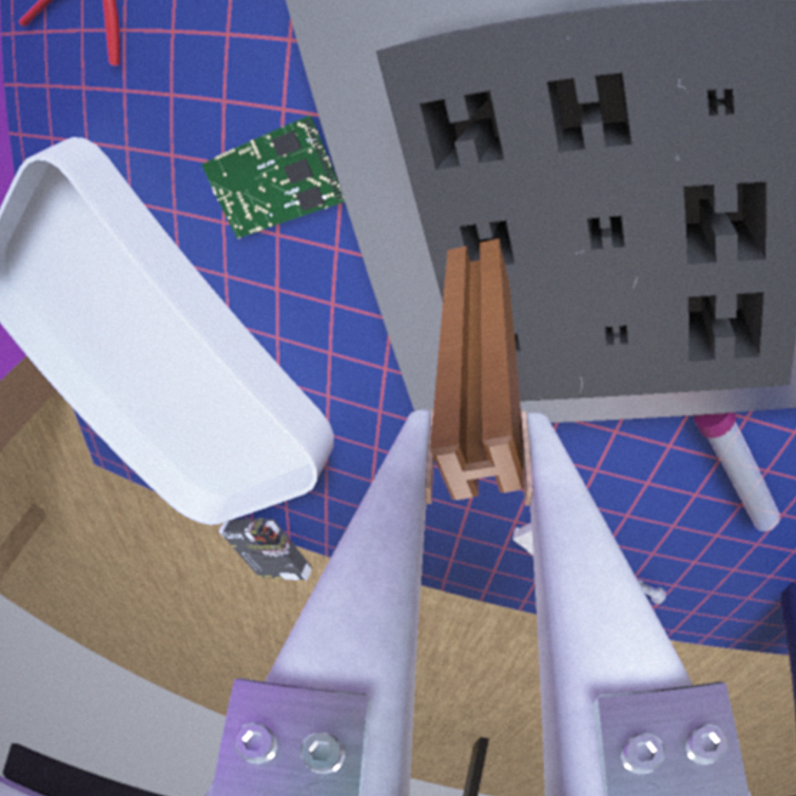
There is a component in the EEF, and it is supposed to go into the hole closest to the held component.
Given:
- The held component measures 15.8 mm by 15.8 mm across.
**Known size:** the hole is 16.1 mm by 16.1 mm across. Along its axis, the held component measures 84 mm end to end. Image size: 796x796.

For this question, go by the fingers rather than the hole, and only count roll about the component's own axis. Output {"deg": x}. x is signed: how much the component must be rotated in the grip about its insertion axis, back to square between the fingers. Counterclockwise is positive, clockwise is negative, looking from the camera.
{"deg": -16}

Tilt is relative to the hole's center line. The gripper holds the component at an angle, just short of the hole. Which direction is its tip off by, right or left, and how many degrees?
Left, 10 degrees

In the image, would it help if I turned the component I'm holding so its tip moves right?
Yes

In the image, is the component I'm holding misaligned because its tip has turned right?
No
